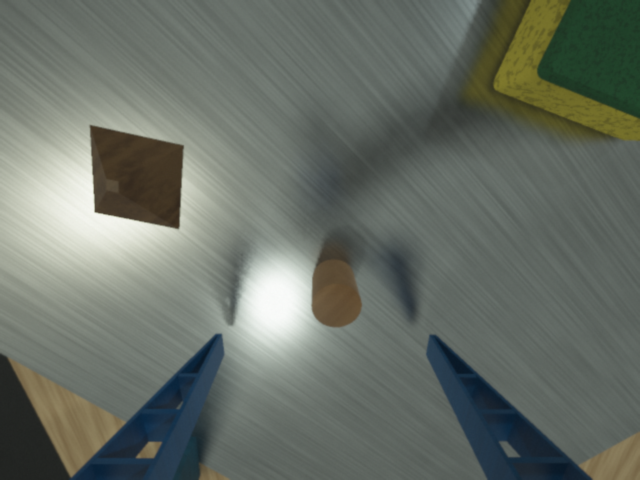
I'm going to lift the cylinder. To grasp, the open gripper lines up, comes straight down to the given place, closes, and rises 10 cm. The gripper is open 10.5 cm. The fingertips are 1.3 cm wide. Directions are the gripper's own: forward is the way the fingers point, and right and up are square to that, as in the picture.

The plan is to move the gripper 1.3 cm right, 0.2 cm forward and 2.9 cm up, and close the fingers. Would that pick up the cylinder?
Yes
